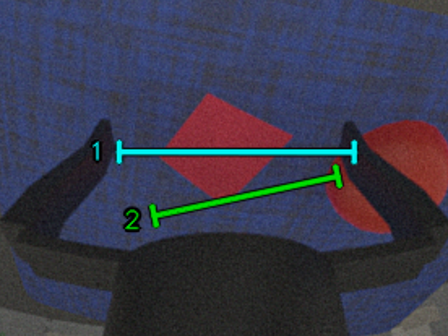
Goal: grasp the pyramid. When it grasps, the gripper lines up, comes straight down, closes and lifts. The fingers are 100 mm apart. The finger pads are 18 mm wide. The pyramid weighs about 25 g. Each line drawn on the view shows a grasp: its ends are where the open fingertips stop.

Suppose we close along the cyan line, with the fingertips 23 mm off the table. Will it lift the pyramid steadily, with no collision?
No.
